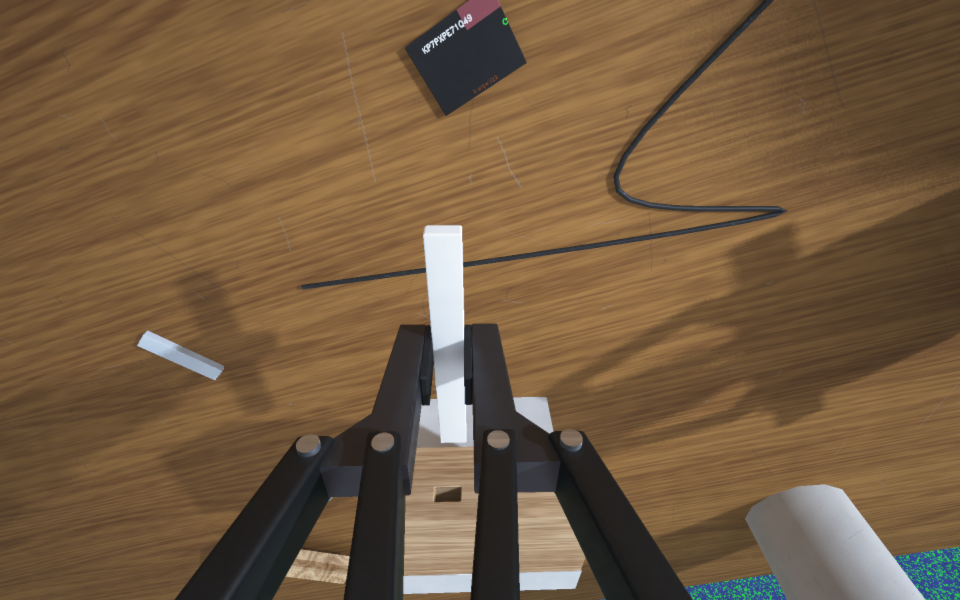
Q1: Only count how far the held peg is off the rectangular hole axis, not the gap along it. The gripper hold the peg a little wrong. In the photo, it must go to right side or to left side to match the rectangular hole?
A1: Left side

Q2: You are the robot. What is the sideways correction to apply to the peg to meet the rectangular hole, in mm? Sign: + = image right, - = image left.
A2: -3.4 mm

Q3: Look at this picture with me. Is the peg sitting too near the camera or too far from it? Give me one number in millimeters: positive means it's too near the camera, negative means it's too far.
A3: -13.4 mm
